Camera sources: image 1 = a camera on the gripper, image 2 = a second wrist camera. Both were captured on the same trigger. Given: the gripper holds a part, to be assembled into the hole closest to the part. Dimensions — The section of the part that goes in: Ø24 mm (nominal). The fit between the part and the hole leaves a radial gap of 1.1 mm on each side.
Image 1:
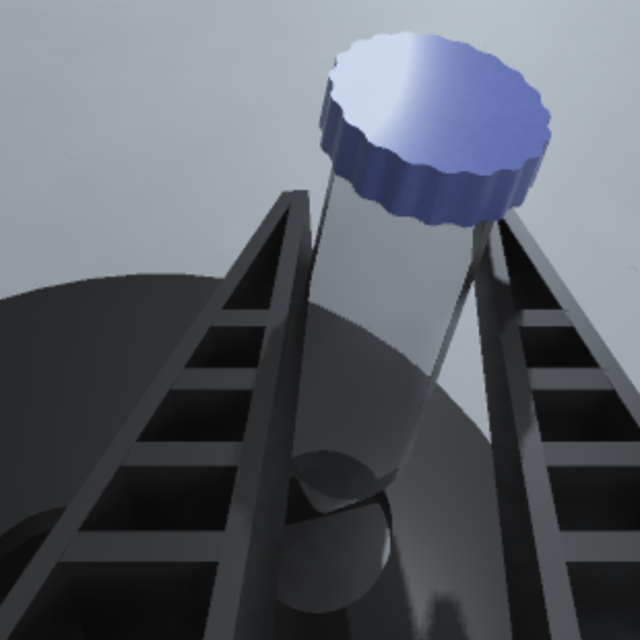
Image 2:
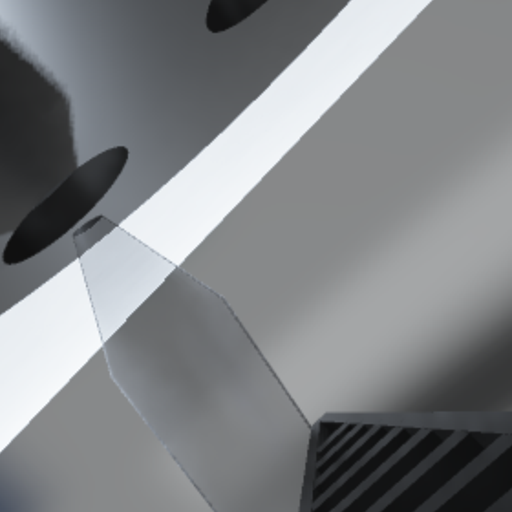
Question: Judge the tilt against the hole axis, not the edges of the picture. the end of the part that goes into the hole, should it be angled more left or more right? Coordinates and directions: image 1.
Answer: right
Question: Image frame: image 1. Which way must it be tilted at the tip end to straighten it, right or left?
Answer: right
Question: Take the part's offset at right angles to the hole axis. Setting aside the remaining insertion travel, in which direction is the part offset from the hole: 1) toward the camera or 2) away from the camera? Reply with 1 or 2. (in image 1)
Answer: 2
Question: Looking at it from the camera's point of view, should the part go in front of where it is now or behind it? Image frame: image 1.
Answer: front
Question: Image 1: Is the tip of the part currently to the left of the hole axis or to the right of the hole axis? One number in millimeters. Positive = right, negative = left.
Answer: 0.2
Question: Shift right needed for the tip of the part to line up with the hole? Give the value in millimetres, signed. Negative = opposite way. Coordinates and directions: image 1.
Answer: -0.2
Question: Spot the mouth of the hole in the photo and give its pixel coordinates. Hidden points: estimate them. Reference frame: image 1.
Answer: (321, 524)
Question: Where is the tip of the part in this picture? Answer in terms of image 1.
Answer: (324, 494)
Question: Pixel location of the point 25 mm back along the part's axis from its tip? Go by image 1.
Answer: (349, 410)
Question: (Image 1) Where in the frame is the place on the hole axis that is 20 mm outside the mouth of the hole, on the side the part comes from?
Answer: (326, 457)
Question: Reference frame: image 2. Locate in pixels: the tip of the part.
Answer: (87, 225)
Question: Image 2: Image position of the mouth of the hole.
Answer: (67, 207)
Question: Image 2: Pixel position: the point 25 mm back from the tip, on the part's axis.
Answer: (179, 353)
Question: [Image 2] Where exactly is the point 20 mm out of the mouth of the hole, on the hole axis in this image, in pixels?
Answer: (156, 306)
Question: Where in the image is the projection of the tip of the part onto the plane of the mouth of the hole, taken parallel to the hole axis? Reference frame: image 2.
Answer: (72, 209)
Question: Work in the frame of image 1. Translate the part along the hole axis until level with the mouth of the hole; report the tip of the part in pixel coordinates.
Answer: (323, 505)
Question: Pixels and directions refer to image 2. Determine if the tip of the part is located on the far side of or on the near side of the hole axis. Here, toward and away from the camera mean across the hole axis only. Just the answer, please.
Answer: far side
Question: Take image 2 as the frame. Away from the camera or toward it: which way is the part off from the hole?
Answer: away
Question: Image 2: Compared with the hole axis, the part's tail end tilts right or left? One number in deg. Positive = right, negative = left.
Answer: -7
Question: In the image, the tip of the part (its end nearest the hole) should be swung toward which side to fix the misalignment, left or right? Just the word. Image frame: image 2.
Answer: left
